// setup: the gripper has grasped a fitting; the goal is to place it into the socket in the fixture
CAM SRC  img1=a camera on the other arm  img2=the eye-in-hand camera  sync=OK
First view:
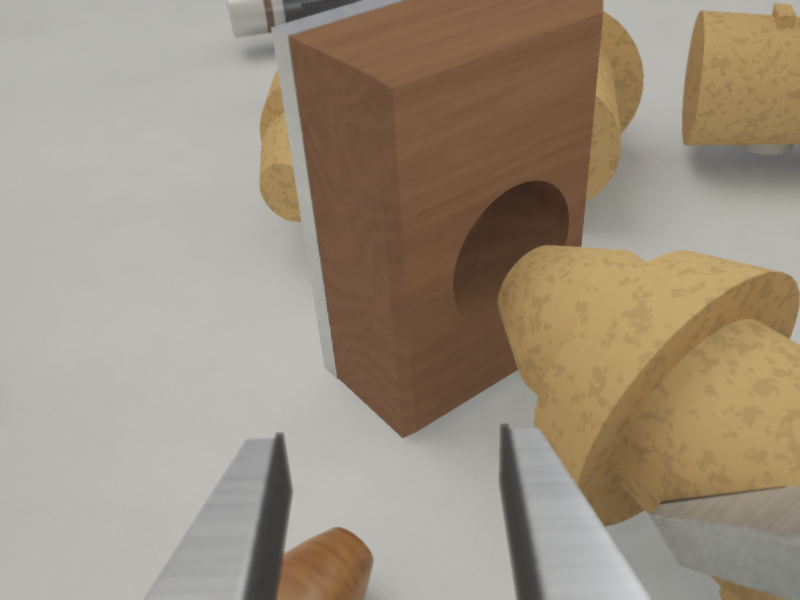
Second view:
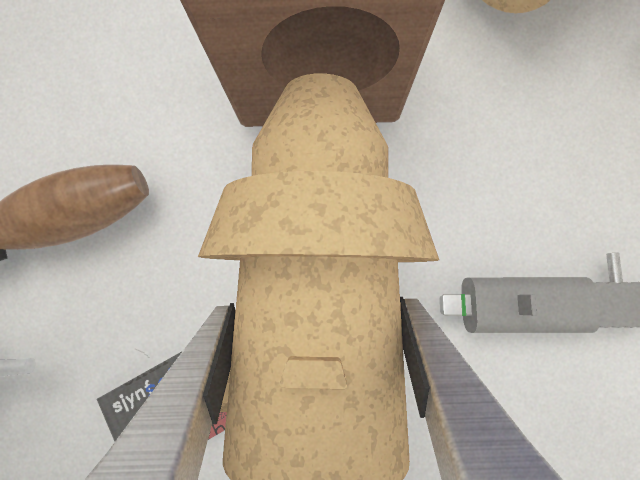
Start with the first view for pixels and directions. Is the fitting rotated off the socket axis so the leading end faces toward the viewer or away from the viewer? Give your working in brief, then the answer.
If it were straight, the fitting would be seen about 56° from end-on
It's seen about 58° from end-on
Its rear end leans 58 - 56 = 2° away from the viewer, so its leading end points toward the viewer
Answer: toward
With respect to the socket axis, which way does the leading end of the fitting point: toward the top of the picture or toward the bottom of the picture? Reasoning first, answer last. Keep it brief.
Leading end at [530, 282]
50 mm back along its center line: [760, 460]
If it were straight, that would be at [775, 435]
The difference has a component of 29.1 px toward the bottom of the picture
At about 6.88 px/mm, that's 29.1 / 6.88 = 4.2 mm
Its rear end leans asin(4.2 / 50) = 5° that way, so its leading end points toward the top of the picture
Answer: up
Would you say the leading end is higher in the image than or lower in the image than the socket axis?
lower
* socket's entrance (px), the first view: [513, 255]
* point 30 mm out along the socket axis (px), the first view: [639, 331]
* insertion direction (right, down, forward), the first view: [-0.61, -0.46, 0.65]
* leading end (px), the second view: [321, 92]
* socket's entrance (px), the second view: [330, 58]
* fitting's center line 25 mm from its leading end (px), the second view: [319, 202]
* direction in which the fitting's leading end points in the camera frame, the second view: [0.01, -1.00, 0.08]
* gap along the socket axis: 6.9 mm
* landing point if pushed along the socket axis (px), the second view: [320, 63]
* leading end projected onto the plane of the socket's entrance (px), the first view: [504, 266]
